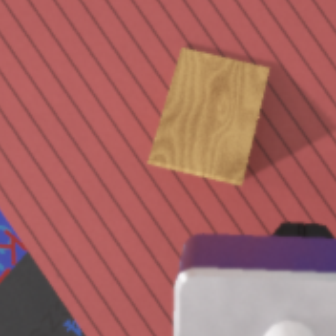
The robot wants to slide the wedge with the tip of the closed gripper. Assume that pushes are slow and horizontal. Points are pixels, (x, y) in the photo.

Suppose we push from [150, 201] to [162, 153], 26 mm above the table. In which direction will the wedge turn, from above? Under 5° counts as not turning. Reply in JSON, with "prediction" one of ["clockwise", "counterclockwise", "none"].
{"prediction": "clockwise"}
